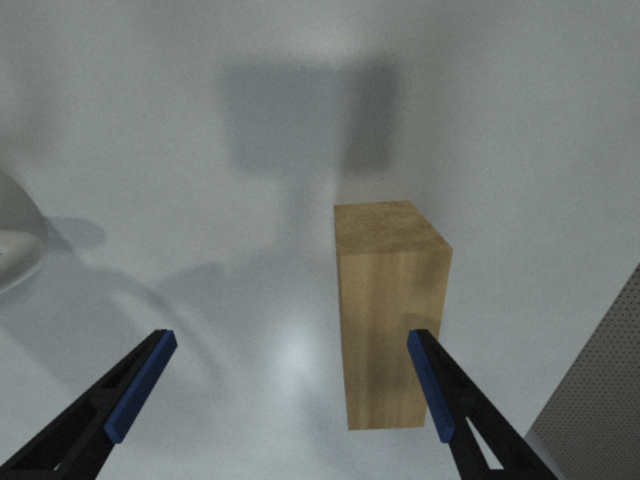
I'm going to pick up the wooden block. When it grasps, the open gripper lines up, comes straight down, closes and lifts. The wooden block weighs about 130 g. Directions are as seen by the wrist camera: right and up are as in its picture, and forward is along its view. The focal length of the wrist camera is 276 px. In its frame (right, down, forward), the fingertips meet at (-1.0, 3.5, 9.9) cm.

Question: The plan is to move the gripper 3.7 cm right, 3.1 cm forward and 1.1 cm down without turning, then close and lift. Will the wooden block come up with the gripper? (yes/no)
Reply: yes

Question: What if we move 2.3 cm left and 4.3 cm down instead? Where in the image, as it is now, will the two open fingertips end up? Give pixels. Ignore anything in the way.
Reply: (112, 456) and (343, 456)

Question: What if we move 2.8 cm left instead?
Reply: (98, 337) and (329, 336)
